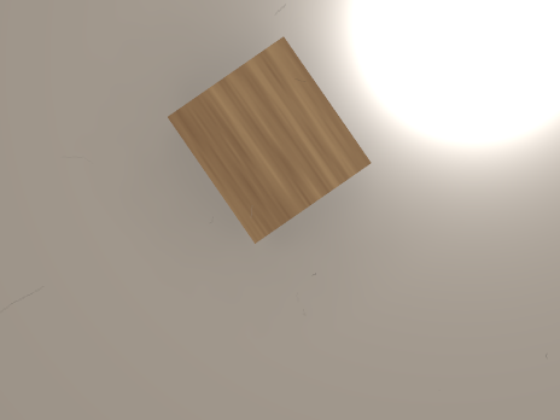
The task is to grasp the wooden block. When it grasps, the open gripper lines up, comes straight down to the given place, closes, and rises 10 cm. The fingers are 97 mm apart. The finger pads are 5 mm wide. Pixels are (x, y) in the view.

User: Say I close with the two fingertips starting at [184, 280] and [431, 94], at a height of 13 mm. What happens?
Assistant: It's held firmly, and lifts cleanly.
